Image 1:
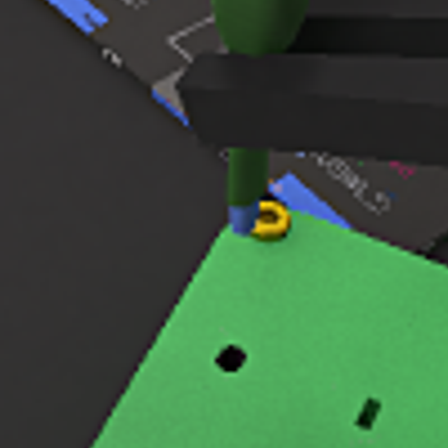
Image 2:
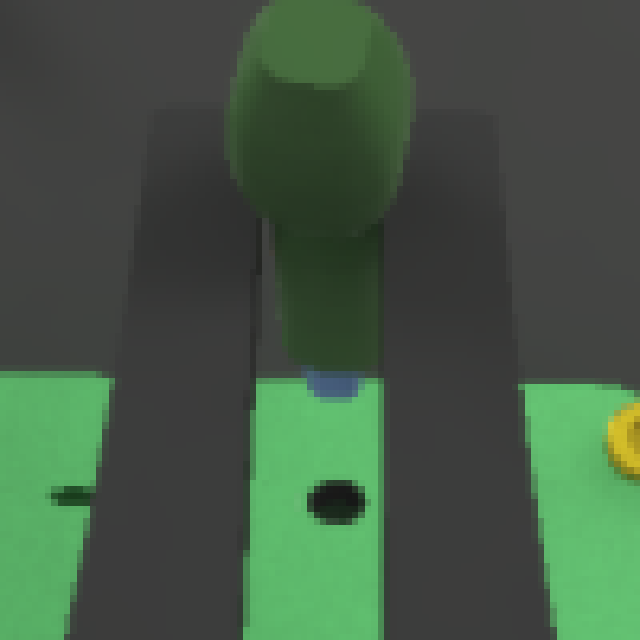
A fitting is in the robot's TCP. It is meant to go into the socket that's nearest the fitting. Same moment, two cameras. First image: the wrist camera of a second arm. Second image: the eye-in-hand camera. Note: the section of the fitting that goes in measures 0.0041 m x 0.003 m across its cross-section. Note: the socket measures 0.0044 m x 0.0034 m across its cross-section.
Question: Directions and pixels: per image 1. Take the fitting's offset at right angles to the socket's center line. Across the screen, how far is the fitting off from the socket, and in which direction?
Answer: 0.9 mm to the left

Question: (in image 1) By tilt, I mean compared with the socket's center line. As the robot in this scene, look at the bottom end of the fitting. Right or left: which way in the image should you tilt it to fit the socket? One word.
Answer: left

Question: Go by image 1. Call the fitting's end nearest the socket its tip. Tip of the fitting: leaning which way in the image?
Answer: Right
